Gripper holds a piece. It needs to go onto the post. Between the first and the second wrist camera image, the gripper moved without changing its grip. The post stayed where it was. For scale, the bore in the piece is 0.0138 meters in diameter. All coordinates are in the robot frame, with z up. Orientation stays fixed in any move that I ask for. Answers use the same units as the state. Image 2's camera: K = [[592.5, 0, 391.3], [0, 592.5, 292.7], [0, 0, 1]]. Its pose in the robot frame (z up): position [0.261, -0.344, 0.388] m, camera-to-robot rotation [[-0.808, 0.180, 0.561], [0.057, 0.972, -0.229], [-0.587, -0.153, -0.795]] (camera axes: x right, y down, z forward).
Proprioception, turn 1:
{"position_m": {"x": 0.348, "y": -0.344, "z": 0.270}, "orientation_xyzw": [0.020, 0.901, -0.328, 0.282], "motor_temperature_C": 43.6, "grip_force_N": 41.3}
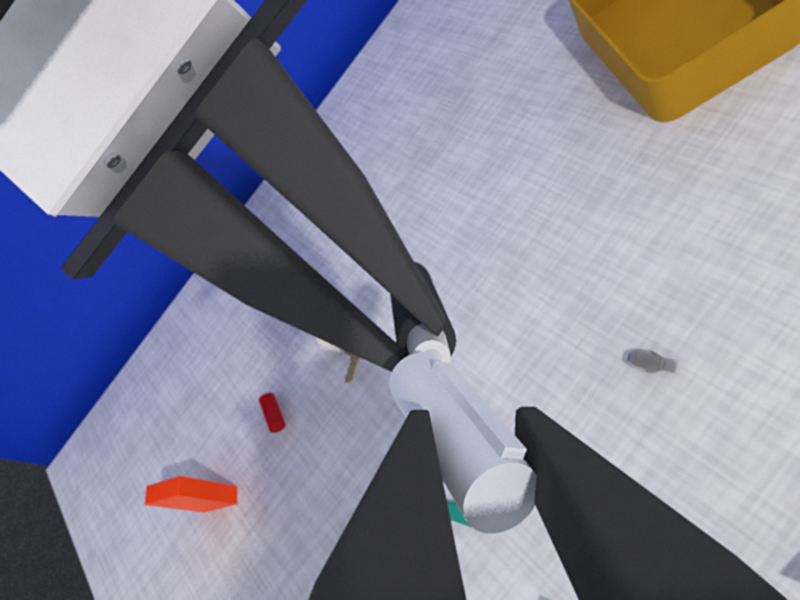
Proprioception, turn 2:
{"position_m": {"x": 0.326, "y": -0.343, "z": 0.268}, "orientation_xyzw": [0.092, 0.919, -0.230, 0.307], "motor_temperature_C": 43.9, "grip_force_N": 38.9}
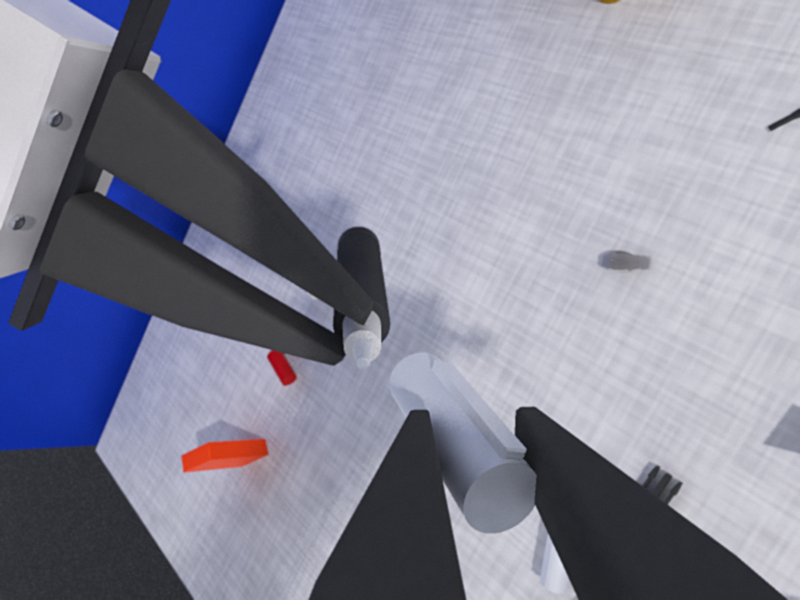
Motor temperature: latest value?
43.9 C
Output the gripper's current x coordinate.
0.326 m
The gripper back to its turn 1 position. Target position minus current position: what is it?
{"x": 0.022, "y": -0.001, "z": 0.002}
